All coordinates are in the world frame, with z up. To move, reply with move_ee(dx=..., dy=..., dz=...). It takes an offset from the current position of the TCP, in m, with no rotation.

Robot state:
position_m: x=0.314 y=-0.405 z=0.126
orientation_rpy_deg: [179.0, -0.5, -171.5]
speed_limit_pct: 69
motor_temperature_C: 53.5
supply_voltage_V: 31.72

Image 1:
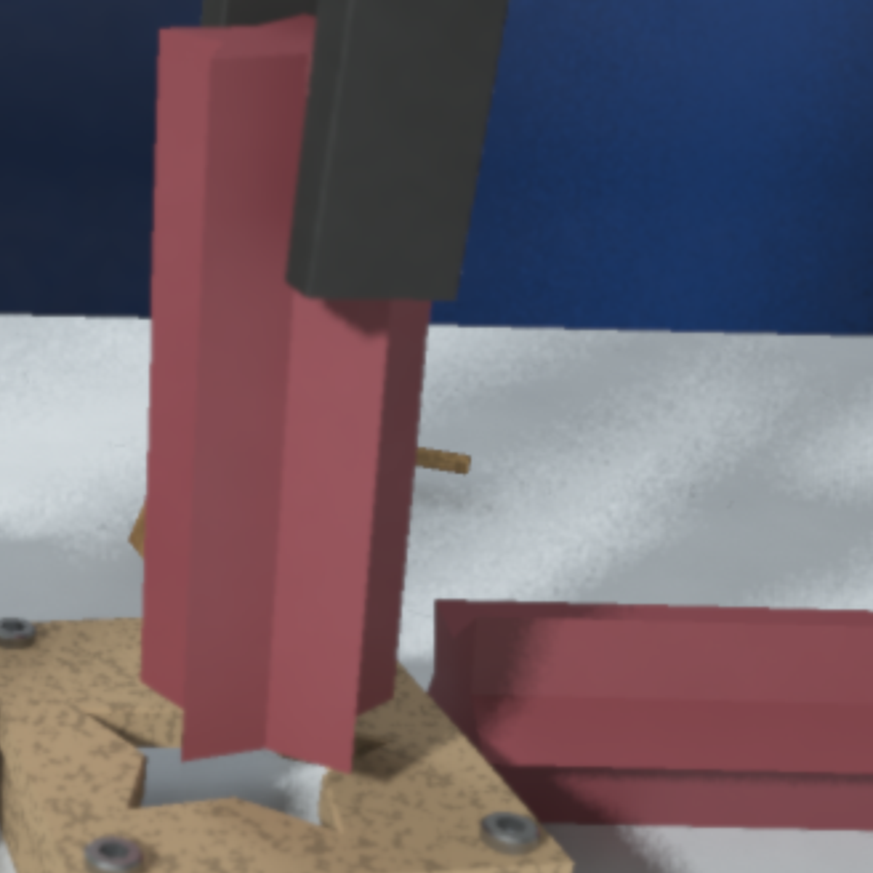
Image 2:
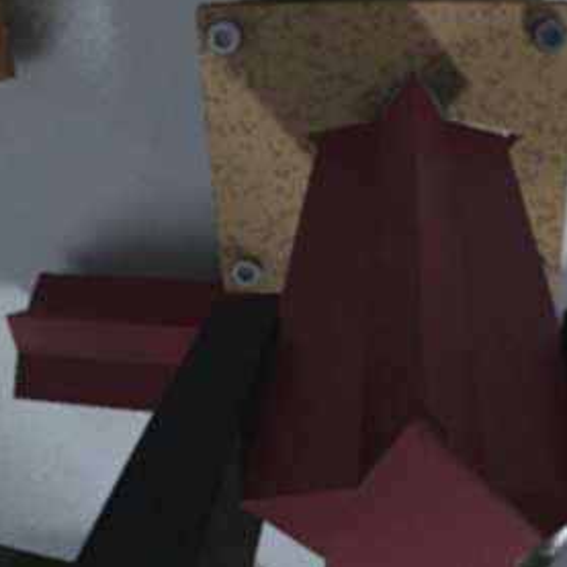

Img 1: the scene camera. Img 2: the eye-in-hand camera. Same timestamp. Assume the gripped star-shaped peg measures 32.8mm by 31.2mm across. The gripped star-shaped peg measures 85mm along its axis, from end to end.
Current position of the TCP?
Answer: x=0.314 y=-0.405 z=0.126
